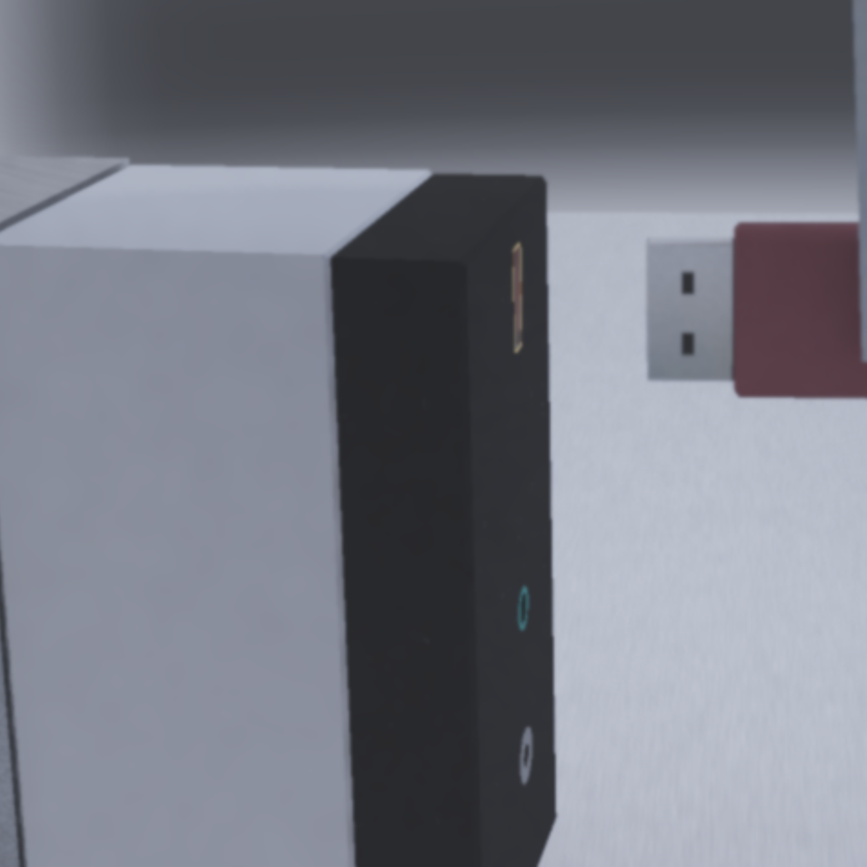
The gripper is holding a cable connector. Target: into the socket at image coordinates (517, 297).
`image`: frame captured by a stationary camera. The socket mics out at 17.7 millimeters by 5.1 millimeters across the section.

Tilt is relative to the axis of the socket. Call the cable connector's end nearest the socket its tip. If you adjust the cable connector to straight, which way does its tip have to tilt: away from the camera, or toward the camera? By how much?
Away from the camera, 7 degrees
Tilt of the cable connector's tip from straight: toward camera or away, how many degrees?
Toward, 7°
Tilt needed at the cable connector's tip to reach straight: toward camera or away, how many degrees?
Away, 7°
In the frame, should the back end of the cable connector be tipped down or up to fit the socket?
down
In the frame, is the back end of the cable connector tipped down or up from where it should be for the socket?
up
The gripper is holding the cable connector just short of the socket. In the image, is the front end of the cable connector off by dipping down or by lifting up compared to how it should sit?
down
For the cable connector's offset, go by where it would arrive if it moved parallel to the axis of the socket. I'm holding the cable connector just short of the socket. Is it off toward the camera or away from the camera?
It's off toward the camera.
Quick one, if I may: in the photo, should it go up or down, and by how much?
Up, 1 mm
